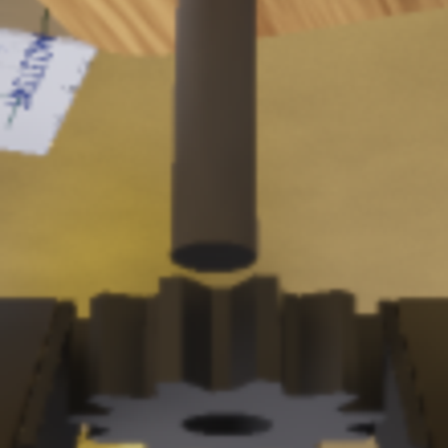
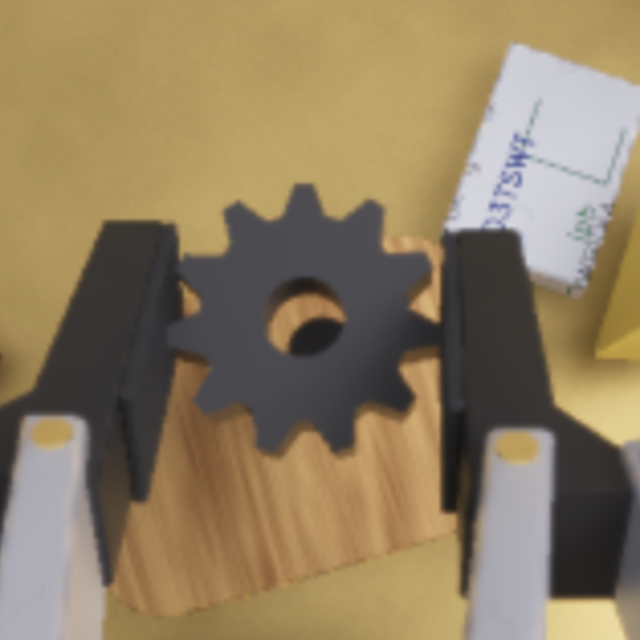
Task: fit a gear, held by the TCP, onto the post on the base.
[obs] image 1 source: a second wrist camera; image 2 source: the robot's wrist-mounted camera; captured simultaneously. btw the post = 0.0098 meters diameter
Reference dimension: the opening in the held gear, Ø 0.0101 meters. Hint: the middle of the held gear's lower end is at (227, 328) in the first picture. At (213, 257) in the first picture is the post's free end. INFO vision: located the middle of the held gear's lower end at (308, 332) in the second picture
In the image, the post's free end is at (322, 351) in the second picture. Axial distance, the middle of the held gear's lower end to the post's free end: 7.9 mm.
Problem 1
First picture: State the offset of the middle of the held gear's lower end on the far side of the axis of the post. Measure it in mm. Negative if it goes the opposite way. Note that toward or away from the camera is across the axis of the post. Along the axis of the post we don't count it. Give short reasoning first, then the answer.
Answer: Leading end at (227, 328), post at (213, 257)
Gap along the axis ≈ 7.9 mm
Pushed straight on, it lands at (227, 261)
Its miss has a component of 3.8 px farther from the camera
Scale that way ≈ 3.23 px/mm
Offset = 3.8 / 3.23 = 1.2 mm
Answer: 1.2

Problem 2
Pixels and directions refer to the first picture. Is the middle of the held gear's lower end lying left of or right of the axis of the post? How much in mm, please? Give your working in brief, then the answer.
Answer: Leading end at (227, 328), post at (213, 257)
Gap along the axis ≈ 7.9 mm
Pushed straight on, it lands at (227, 261)
Its miss has a component of 13.8 px right
Scale that way ≈ 8.93 px/mm
Offset = 13.8 / 8.93 = 1.5 mm
Answer: Right, 1.5 mm
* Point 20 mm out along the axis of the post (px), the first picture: (212, 431)
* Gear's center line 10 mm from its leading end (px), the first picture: (226, 415)
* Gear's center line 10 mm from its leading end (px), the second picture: (304, 318)
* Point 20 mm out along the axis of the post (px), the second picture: (315, 325)
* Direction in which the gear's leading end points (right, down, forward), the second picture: [0.02, 0.22, 0.97]
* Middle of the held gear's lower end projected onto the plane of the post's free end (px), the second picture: (311, 342)
